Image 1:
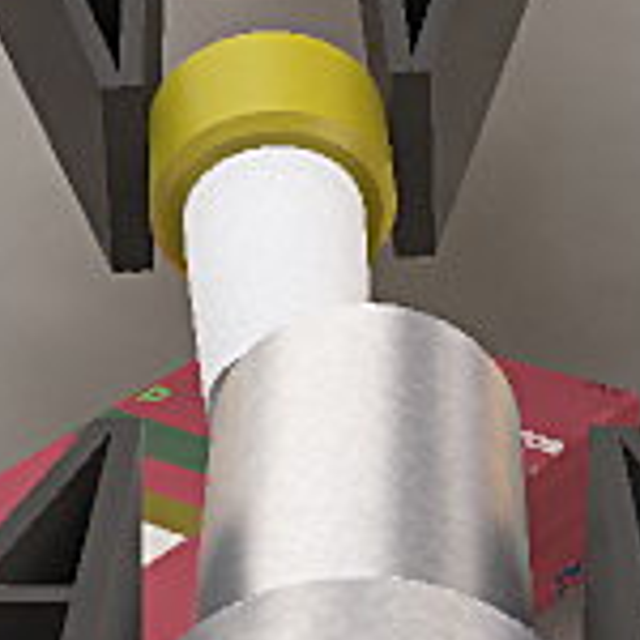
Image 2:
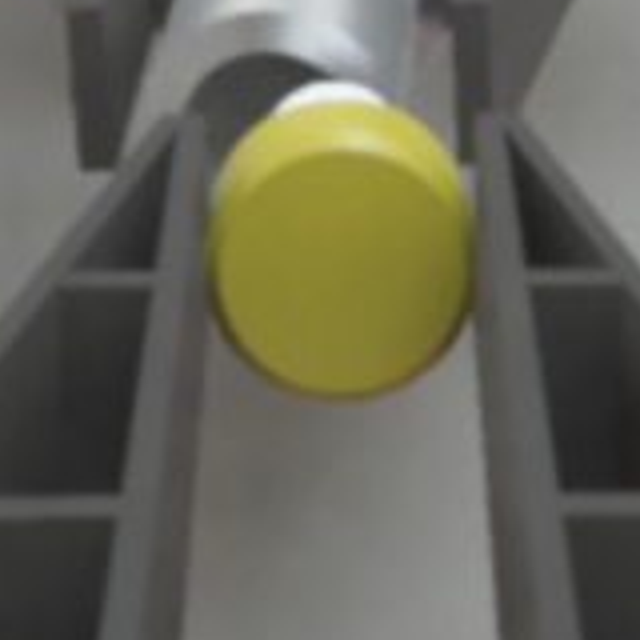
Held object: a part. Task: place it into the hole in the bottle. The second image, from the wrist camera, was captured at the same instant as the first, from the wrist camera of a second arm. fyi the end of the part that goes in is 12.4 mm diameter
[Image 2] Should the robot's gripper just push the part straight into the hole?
No. Tilt the part's rear end 3 deg left and 11 deg away from the camera, pivoting on its tip. Shift the part 4.9 mm left and 1.0 mm away from the camera. Then slide it straight in.
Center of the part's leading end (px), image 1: [289, 405]
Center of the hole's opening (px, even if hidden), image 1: [366, 437]
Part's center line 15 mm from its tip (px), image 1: [277, 253]
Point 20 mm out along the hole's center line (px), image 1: [369, 275]
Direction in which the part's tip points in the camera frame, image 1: [0.09, 0.53, -0.84]
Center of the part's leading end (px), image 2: [333, 156]
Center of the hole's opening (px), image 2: [269, 135]
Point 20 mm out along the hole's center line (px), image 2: [243, 256]
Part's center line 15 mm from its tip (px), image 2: [337, 209]
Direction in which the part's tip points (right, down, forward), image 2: [-0.05, -0.05, 1.00]
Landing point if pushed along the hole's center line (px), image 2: [337, 135]
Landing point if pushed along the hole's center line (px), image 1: [287, 438]
